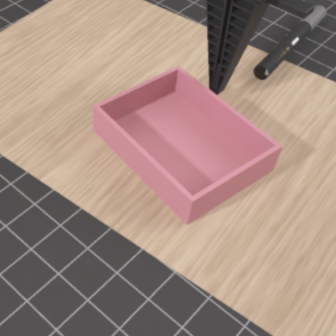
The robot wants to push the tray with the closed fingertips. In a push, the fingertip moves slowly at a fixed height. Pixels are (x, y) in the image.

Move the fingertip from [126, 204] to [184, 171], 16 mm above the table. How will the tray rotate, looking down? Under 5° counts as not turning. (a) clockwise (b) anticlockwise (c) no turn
b
